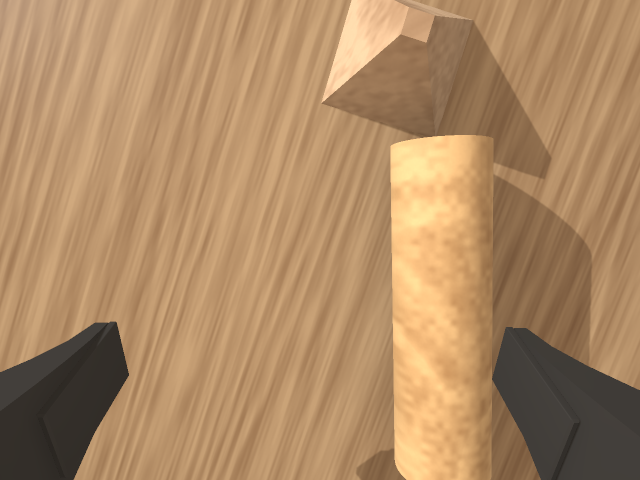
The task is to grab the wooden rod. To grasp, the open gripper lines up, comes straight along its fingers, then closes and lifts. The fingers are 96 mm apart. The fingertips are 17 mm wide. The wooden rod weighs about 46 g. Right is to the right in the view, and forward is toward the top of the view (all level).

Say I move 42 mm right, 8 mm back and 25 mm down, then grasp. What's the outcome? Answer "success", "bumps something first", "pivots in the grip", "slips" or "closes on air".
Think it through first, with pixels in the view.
Open fingertips: (294, 344) and (590, 348)
Their height above the table: 16 mm
Way in: clear.
The fingers overlap it by 18 mm from their tips.
Width at the pads: 30 mm
Once gripped, the pads press on it about 5° from head-on.
Weight: about 46 g
Center of mass: (440, 308)
The pads can hold that.
Answer: success

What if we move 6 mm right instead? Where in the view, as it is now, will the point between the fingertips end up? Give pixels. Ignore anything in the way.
(336, 350)

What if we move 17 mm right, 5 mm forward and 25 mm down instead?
(366, 308)
